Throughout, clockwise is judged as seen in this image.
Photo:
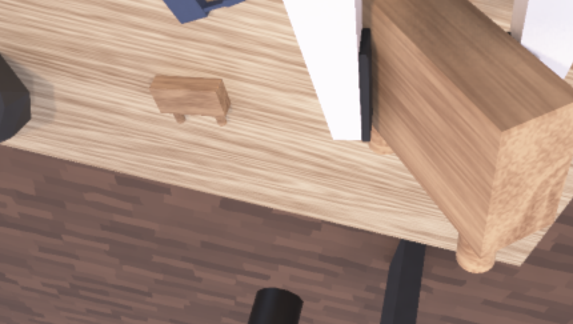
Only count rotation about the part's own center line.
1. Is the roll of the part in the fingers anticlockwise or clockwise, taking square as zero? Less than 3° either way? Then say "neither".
Anticlockwise

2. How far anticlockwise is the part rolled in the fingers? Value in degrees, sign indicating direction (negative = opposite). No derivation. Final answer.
32
